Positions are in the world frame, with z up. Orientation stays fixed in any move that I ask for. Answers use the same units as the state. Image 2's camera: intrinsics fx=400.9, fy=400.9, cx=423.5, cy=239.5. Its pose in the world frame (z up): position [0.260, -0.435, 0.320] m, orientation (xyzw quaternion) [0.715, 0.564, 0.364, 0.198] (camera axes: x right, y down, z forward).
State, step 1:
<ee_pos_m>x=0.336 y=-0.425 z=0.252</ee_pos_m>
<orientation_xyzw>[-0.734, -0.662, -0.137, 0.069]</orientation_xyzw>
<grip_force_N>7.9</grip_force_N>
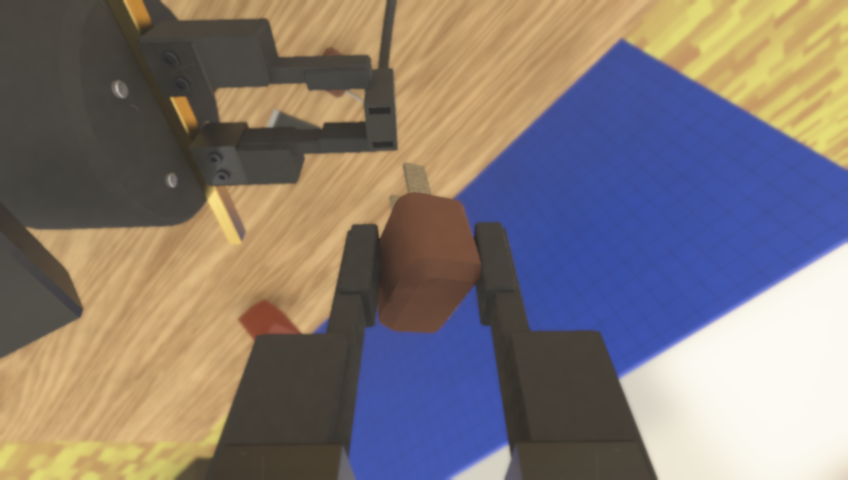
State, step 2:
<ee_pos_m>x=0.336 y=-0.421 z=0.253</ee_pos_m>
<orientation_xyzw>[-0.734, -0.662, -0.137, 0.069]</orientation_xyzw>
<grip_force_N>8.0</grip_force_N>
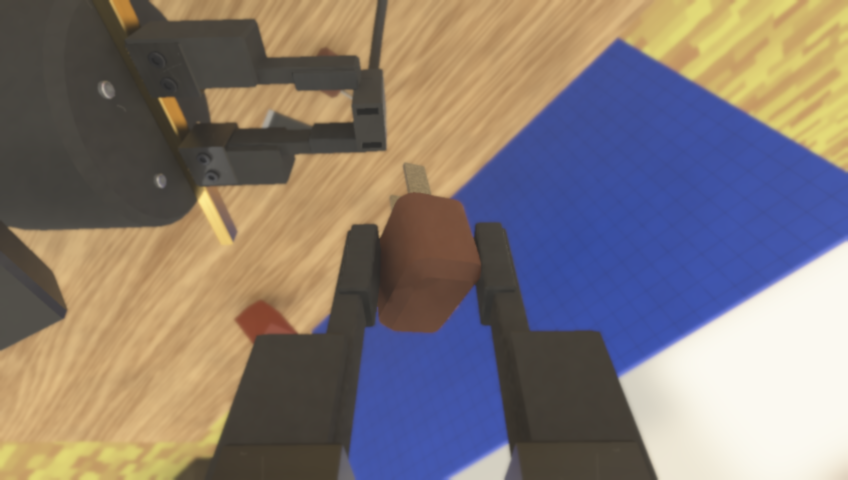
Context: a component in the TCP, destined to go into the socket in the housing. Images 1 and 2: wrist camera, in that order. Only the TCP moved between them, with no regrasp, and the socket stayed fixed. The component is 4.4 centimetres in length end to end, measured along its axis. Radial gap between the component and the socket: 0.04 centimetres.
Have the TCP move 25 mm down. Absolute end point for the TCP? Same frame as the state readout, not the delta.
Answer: x=0.336 y=-0.421 z=0.228
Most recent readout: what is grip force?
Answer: 8.0 N
